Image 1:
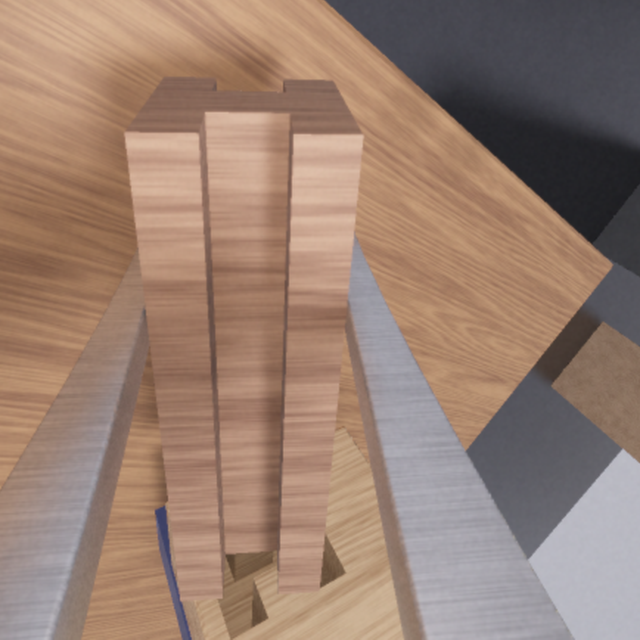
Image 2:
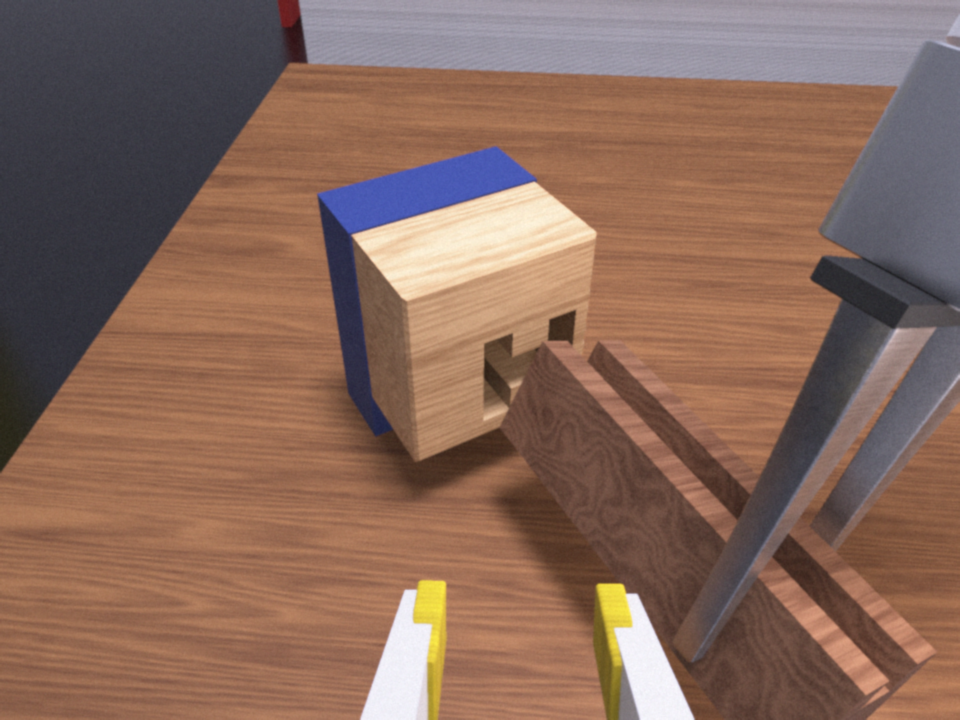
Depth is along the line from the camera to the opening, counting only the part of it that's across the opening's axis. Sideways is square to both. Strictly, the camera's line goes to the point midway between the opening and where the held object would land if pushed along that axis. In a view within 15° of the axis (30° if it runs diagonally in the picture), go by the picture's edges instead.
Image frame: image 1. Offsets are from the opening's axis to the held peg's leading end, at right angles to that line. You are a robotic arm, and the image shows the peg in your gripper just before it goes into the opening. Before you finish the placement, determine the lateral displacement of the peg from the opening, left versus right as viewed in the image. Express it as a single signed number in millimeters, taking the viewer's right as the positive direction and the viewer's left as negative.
-4.9 mm

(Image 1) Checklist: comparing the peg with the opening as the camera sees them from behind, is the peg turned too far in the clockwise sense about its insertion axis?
Yes

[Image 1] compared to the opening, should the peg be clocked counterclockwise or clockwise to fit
counterclockwise

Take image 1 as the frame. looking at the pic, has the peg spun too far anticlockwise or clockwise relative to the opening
clockwise

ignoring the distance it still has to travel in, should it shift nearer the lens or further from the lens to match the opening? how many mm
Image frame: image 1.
further from the lens, 2.2 mm

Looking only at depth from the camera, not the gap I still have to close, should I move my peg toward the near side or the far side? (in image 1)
Toward the far side.

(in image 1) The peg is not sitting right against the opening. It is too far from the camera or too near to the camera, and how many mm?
Too near to the camera, by 2.2 mm.

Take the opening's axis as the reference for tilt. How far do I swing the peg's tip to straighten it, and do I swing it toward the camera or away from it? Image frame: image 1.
2°, away from the camera

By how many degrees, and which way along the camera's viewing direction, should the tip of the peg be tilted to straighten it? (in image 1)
2° away from the camera
